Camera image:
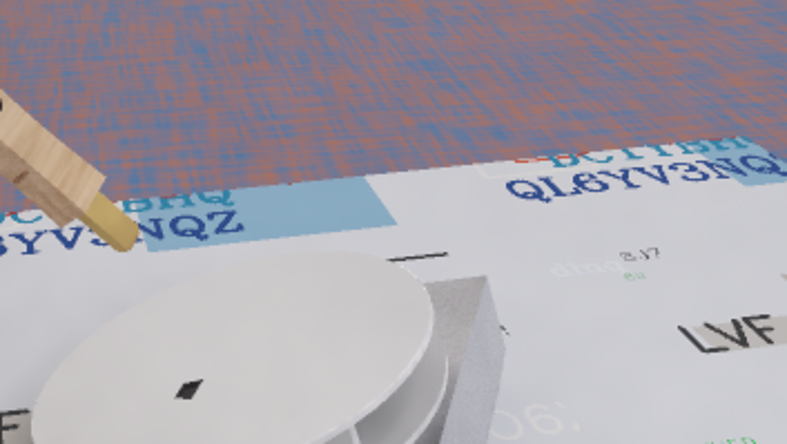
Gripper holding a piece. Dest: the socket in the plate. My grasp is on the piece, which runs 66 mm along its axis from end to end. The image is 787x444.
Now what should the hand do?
Swing the piece's back end 26 degrees right, pivoting on its tip. Roll it 10 degrees counterclockwise, as seen from its back end. Then slide it straight in.
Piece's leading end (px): (131, 243)
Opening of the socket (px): (188, 389)
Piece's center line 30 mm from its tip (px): (17, 146)
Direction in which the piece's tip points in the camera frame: [0.71, 0.61, 0.35]
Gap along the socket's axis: 35.9 mm
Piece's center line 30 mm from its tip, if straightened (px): (76, 107)
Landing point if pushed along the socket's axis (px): (189, 389)
